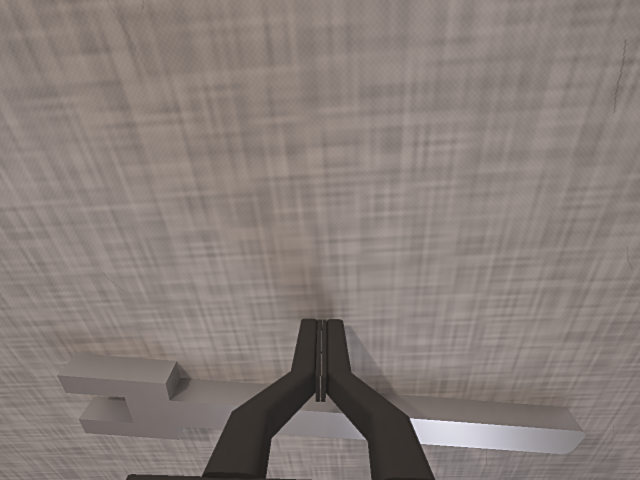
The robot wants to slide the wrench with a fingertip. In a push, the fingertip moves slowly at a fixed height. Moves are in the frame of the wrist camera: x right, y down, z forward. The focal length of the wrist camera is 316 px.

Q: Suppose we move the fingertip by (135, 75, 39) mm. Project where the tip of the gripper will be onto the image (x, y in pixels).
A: (561, 444)

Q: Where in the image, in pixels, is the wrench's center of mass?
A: (307, 411)

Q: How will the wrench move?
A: It slides, and turns clockwise by about 10° (seen from above).
